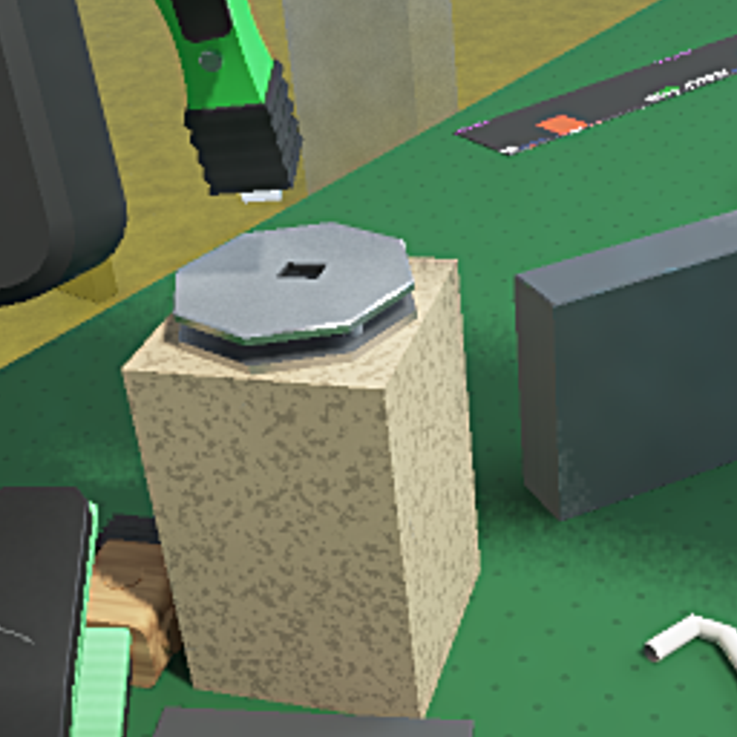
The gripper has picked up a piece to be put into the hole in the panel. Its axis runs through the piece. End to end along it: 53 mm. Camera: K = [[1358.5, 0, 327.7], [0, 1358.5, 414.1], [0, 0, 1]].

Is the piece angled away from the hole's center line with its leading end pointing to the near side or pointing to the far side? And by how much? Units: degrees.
Far side, 16 deg
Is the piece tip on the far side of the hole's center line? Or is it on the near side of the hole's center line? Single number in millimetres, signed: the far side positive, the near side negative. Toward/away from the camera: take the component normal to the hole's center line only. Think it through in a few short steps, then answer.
Leading end at [264, 192], hole at [301, 270]
Gap along the axis ≈ 17.4 mm
Pushed straight in, it lands at [276, 269]
Its miss has a component of 4.3 px to the far side
Scale that way ≈ 2.06 px/mm
Offset = 4.3 / 2.06 = 2.1 mm
So: 2.1
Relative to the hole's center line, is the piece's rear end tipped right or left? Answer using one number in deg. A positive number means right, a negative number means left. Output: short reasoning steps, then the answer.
Leading end at [264, 192]
30 mm back along its center line: [225, 68]
If it were straight, that would be at [242, 46]
The difference has a component of 19.4 px left
At about 5.31 px/mm, that's 19.4 / 5.31 = 3.7 mm
Its rear end leans asin(3.7 / 30) = 7° that way, so its leading end points right
So: -7
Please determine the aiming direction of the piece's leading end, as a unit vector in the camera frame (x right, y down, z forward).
[0.21, 0.65, 0.73]
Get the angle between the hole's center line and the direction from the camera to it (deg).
65 deg
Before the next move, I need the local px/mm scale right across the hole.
4.8
